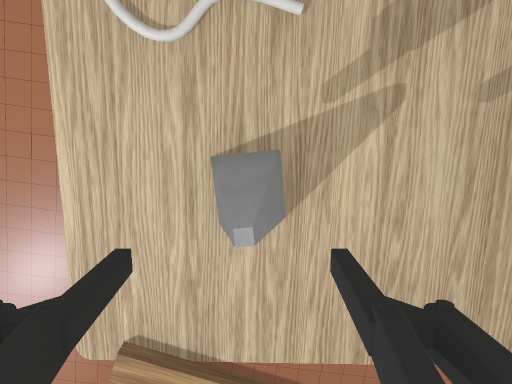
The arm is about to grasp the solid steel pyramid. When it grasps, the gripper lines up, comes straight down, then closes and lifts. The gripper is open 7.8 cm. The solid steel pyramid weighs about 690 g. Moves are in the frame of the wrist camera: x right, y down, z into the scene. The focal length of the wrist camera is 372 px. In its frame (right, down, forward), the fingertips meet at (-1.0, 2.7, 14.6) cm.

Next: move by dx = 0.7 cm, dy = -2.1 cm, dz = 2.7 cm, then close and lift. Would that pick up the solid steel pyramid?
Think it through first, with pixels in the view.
Open fingertips: (165, 204) and (333, 204)
Their height above the table: 7.9 cm
Way in: clear.
The fingers overlap it by 2.2 cm from their tips.
Width at the pads: 1.6 cm
Once gripped, the pads press on it about 10° from head-on.
Weight: about 690 g
Center of mass: (247, 197), 0.6 cm horizontally from the middle of where it's gripped
The pads can hold that.
Answer: Yes.

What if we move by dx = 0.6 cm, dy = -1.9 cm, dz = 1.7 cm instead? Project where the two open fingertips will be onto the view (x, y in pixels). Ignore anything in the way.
(159, 209) and (337, 209)

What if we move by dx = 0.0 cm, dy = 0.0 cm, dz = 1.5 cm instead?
(143, 254) and (323, 254)

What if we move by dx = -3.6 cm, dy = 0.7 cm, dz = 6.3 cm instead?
(105, 251) and (243, 251)

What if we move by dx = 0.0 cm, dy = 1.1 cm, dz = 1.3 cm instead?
(142, 281) and (324, 281)

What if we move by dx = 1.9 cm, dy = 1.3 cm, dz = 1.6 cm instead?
(187, 282) and (366, 282)

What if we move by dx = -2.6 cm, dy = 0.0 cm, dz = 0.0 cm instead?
(66, 260) and (265, 260)

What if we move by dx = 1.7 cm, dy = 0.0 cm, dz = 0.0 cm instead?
(175, 260) and (374, 260)
